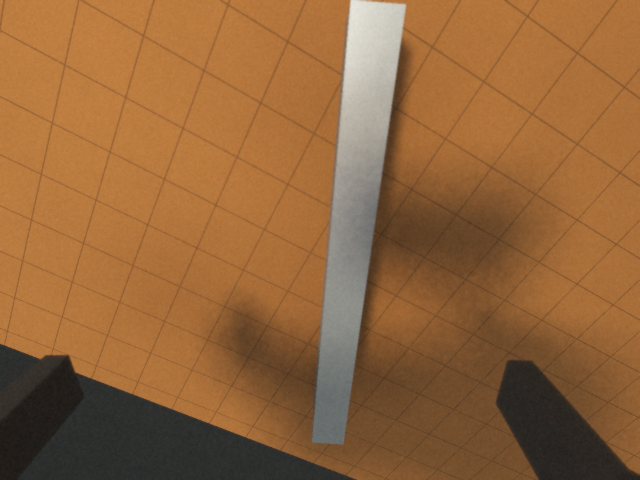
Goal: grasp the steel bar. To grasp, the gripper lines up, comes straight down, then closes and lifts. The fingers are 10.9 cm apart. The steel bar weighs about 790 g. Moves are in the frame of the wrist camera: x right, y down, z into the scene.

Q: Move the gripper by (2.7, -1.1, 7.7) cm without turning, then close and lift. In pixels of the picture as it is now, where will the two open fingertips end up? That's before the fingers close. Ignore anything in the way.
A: (246, 290) and (469, 292)

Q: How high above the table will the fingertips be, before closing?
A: 1.3 cm

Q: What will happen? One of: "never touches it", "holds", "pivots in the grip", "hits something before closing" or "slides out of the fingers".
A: holds

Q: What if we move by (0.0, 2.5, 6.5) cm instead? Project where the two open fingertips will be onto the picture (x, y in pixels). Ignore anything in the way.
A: (181, 372) and (422, 375)

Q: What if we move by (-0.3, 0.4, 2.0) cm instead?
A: (114, 363) and (456, 367)
